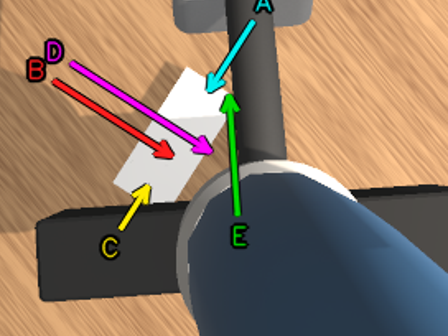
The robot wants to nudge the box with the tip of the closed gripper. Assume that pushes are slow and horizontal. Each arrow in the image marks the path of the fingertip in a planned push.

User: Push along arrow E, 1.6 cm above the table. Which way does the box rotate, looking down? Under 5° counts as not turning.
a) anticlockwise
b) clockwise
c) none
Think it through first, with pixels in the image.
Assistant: The push goes from (237, 214) to (229, 96).
In the image, it goes mostly up.
The center of mass is at (176, 141).
The push's line passes right of the center of mass.
Pushing up, right of the center of mass, turns it counterclockwise.
Answer: a
